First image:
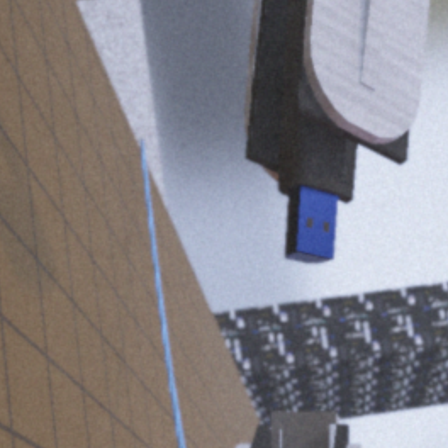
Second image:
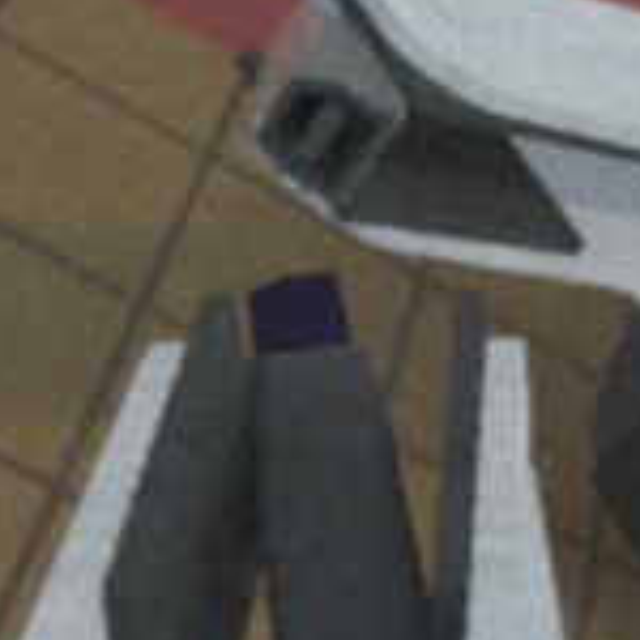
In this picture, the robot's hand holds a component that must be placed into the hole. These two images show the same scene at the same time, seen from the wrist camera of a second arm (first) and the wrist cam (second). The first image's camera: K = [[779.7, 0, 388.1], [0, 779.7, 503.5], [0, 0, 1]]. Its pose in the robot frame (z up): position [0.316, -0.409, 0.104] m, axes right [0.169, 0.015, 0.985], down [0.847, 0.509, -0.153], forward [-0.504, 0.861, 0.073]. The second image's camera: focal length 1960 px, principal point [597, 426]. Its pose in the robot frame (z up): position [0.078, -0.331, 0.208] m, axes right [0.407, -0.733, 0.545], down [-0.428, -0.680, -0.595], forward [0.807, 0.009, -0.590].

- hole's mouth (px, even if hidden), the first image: [307, 418]
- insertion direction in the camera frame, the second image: [-0.02, -0.57, 0.82]
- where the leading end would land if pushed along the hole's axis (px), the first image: [304, 416]
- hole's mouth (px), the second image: [320, 135]

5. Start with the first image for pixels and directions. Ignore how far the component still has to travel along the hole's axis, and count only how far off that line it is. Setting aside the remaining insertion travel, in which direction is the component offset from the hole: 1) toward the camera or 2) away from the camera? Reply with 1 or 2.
1

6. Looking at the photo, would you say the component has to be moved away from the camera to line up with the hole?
Yes
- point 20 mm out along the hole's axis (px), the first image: [308, 314]
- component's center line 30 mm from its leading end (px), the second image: [337, 555]
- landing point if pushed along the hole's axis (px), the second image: [329, 146]

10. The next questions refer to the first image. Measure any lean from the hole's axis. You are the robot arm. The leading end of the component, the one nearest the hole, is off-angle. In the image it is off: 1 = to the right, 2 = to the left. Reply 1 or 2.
2
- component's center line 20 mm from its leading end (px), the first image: [312, 150]

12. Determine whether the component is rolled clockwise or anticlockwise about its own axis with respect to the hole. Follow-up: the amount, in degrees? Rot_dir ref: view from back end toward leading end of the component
anticlockwise, 36 degrees
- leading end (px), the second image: [294, 314]
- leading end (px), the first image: [306, 259]

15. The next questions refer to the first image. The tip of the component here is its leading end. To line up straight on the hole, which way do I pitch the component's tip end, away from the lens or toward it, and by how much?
Toward the lens, 12°
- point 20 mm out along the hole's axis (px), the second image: [298, 239]
